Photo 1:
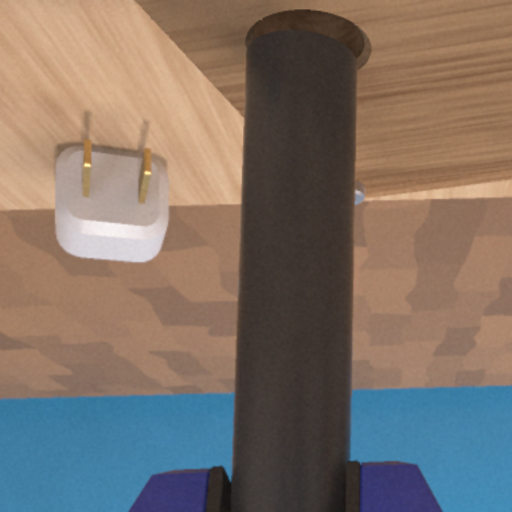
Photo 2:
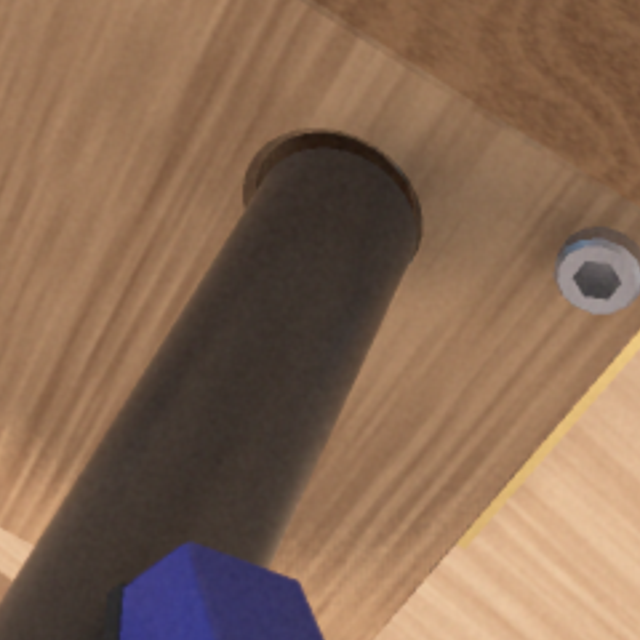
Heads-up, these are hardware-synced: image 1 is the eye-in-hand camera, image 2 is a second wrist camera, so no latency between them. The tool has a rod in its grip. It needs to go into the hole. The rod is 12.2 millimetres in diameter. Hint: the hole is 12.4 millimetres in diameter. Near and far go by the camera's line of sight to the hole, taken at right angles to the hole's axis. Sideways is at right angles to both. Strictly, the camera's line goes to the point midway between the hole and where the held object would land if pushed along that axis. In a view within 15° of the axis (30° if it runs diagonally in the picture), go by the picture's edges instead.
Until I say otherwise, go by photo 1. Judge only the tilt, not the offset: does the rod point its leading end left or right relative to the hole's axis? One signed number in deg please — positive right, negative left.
2
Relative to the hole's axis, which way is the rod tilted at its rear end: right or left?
left
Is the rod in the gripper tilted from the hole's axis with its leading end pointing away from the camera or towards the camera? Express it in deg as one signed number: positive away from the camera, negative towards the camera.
-2
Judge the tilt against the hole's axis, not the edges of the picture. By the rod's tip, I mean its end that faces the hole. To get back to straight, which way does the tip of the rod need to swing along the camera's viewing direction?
Away from the camera
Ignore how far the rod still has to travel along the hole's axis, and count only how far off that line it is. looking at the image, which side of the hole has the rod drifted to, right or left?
left
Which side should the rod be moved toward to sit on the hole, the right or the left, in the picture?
right
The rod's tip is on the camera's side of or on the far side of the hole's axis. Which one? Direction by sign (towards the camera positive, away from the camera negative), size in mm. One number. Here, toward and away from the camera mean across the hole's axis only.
0.3
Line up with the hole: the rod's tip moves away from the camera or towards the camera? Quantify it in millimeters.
away, 0.3 mm
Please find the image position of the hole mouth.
(309, 48)
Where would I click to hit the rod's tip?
(302, 61)
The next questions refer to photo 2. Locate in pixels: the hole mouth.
(332, 212)
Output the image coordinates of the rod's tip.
(335, 224)
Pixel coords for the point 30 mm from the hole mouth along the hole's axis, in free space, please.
(195, 472)
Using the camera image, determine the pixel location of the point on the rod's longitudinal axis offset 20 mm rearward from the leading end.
(252, 379)
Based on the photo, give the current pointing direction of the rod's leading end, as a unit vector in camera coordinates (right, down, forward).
[0.23, -0.64, 0.74]
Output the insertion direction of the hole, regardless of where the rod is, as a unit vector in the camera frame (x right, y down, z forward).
[0.24, -0.67, 0.70]
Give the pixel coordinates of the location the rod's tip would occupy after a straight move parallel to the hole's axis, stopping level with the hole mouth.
(342, 210)
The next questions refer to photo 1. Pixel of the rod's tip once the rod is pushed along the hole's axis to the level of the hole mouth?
(302, 46)
